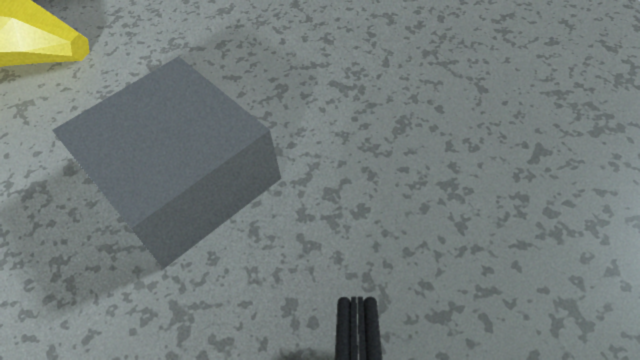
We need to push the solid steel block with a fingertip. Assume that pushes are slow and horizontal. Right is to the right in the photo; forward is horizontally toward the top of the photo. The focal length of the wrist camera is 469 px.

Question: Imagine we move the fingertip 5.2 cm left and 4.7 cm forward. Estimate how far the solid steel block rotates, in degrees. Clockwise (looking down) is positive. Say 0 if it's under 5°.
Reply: 0
